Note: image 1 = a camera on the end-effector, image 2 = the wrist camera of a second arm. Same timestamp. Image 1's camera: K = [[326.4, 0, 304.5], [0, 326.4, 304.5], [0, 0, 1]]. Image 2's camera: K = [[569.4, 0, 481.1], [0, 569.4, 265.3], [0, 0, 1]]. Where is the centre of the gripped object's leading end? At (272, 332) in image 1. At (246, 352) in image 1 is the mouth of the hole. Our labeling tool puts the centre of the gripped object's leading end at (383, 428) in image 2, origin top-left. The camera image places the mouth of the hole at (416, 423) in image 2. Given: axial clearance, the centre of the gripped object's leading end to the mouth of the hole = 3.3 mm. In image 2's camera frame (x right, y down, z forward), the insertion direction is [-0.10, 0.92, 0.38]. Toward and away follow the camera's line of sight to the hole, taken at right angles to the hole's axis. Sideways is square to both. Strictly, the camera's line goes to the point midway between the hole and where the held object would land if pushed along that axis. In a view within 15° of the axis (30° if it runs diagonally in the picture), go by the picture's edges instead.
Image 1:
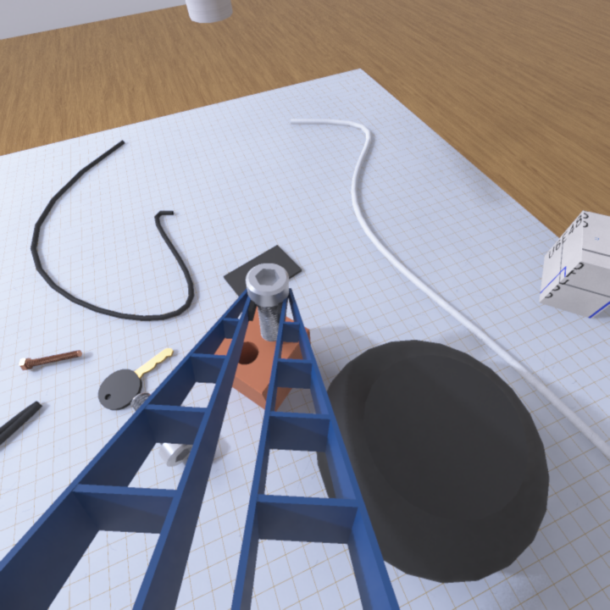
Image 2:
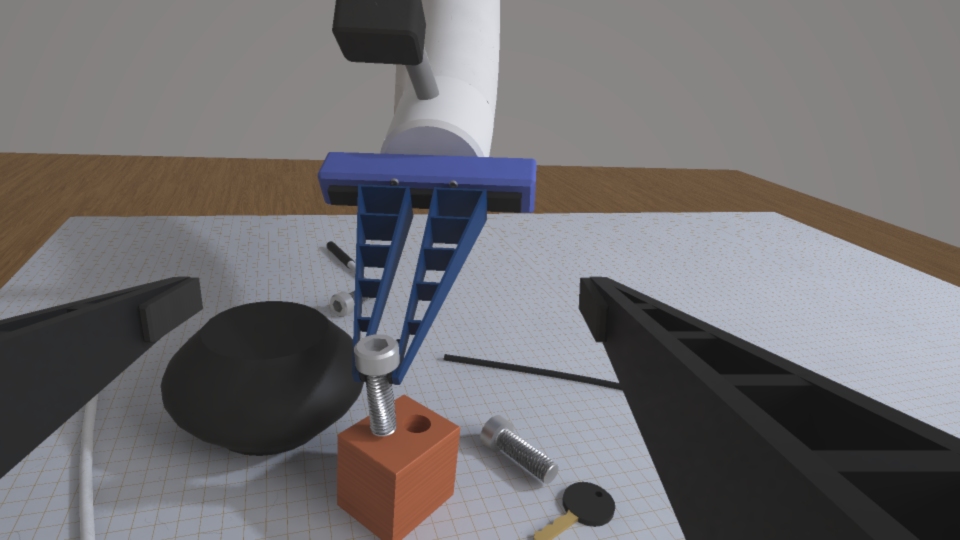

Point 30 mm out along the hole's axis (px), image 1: (232, 325)
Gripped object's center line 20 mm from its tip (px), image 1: (270, 311)
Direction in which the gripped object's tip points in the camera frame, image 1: [-0.04, 0.60, 0.80]
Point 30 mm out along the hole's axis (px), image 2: (420, 369)
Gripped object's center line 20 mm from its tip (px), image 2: (380, 393)
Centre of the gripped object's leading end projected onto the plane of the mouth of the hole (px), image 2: (383, 434)
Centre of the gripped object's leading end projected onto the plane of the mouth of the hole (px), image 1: (272, 335)
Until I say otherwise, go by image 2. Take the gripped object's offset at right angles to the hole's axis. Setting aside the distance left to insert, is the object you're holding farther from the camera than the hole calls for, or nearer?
Nearer
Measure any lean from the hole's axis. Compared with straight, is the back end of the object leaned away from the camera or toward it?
Toward the camera
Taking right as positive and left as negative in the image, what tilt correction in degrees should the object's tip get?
-5.5°
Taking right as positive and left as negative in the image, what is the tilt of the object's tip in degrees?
5.5°
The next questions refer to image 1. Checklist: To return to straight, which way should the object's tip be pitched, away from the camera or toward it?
The tip should be pitched 1.5° away from the camera.
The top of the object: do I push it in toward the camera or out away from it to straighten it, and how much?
In toward the camera, 1.5 degrees
